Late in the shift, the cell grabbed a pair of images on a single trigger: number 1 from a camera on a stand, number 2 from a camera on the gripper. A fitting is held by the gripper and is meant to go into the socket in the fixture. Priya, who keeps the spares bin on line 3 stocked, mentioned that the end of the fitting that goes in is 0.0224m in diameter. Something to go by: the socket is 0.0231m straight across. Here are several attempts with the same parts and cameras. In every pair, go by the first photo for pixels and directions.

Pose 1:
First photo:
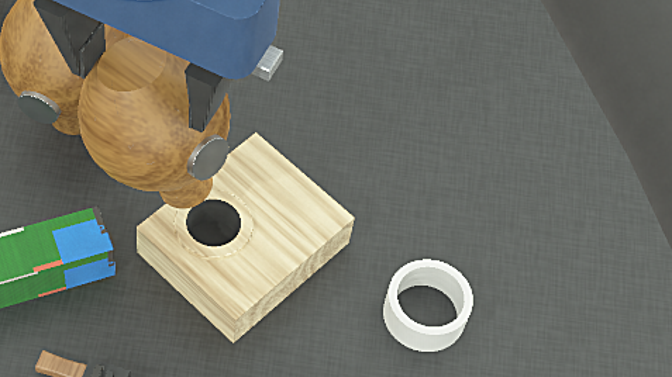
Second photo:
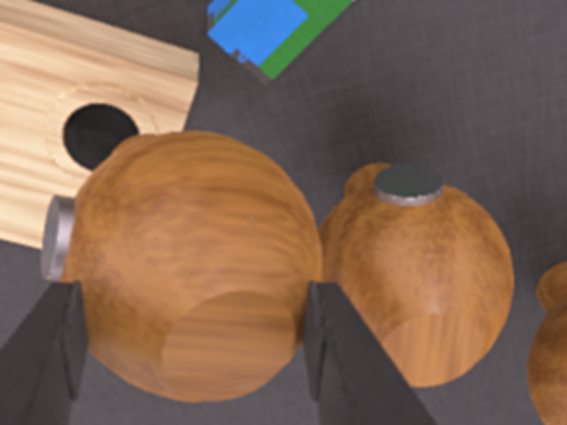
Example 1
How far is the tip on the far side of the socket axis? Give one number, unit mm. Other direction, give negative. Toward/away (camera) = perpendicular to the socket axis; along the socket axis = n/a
7.4

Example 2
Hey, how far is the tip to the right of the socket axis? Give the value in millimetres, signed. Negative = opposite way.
-11.7

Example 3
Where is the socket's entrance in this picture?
[213, 222]

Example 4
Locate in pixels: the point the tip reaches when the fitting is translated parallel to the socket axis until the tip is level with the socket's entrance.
[186, 206]

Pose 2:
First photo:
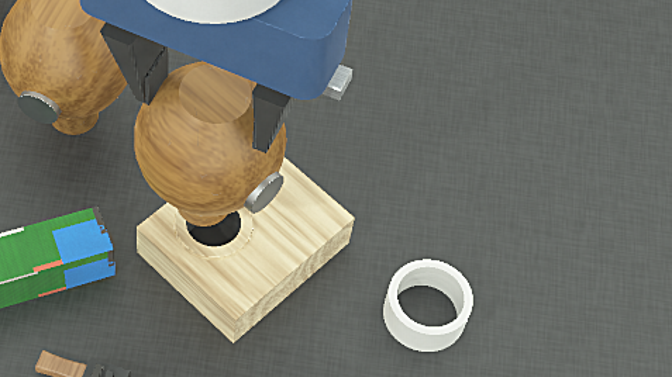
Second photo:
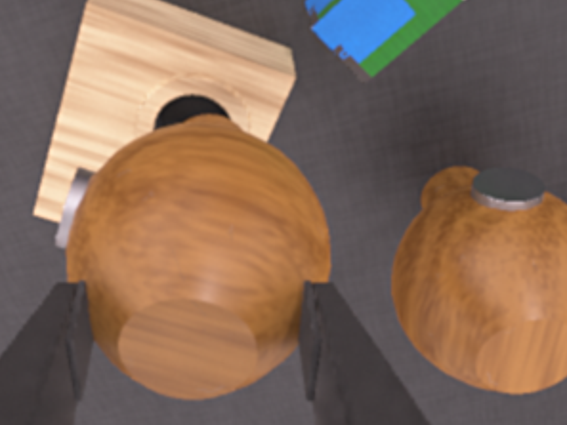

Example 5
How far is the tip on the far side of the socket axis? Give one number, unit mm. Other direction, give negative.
2.0

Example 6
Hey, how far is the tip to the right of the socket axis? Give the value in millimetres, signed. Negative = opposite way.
-4.8

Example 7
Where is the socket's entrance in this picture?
[213, 222]

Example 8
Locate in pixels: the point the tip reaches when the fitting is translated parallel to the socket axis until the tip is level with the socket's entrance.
[202, 217]

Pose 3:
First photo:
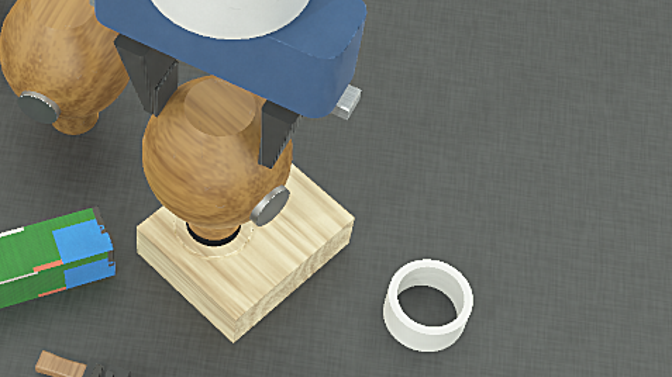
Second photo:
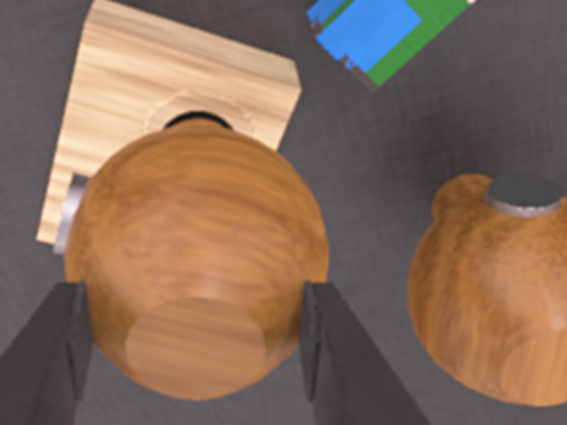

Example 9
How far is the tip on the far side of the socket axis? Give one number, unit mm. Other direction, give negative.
0.0

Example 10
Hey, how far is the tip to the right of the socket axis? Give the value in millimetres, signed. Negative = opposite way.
0.0

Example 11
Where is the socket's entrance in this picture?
[213, 222]

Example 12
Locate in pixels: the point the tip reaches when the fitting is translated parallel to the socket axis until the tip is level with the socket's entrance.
[213, 222]

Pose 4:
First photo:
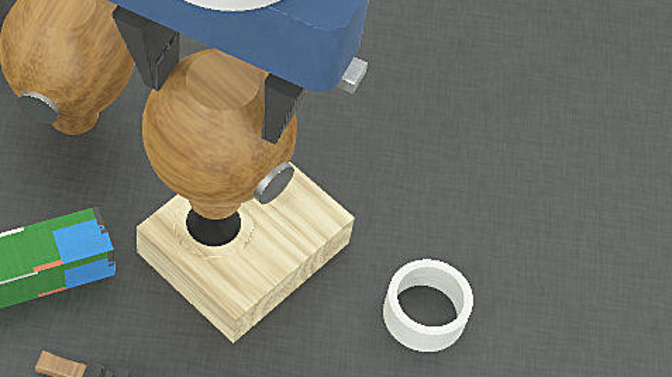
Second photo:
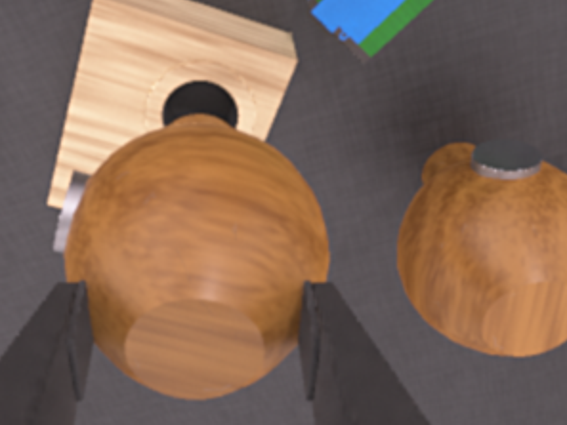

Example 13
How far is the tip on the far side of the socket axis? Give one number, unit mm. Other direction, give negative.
0.0

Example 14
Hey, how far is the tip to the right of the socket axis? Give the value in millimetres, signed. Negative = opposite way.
0.0

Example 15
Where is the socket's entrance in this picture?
[213, 222]

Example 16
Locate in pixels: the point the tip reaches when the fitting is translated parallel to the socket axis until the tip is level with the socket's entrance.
[213, 222]
